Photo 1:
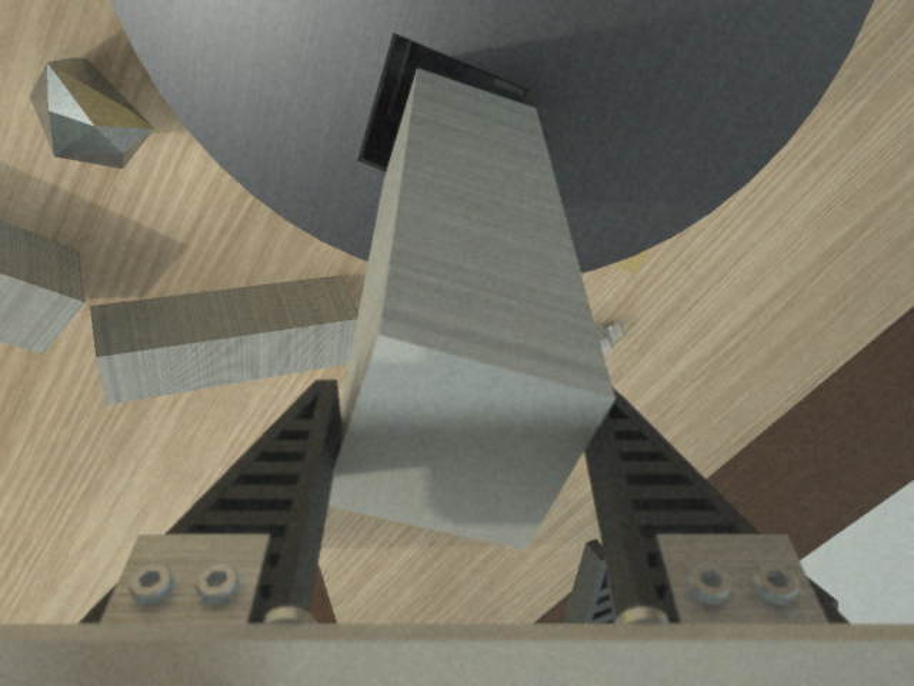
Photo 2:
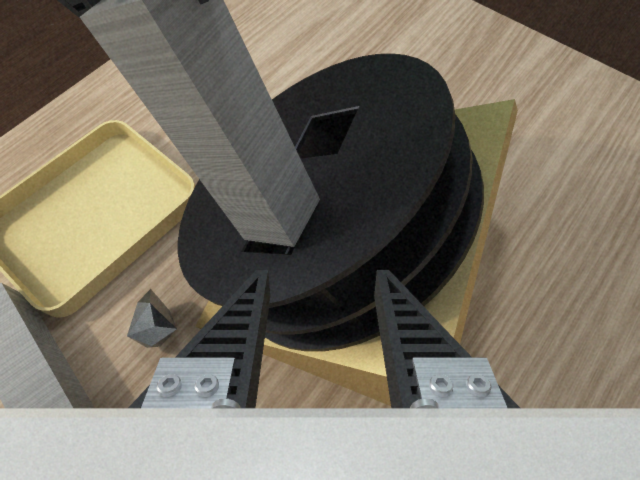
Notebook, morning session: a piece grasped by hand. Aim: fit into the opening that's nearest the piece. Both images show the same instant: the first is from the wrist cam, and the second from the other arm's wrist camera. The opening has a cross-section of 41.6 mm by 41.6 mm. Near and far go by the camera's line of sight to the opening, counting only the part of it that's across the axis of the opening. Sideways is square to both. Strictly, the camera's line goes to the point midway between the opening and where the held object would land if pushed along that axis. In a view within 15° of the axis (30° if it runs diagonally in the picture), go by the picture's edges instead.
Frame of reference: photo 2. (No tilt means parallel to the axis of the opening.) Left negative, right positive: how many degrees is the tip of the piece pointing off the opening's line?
-10°
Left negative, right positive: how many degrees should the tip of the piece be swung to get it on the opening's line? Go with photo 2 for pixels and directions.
10°
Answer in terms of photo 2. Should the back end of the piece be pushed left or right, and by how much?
Left, 10°
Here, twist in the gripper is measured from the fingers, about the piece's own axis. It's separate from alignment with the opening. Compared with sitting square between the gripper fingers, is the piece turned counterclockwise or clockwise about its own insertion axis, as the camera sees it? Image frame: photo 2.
Clockwise
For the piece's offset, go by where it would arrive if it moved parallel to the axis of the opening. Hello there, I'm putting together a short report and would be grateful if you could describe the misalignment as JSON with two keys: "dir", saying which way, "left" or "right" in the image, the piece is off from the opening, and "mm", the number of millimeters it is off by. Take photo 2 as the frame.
{"dir": "right", "mm": 3.2}
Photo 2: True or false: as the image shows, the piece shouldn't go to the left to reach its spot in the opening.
False
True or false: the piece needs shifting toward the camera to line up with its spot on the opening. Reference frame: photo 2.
False
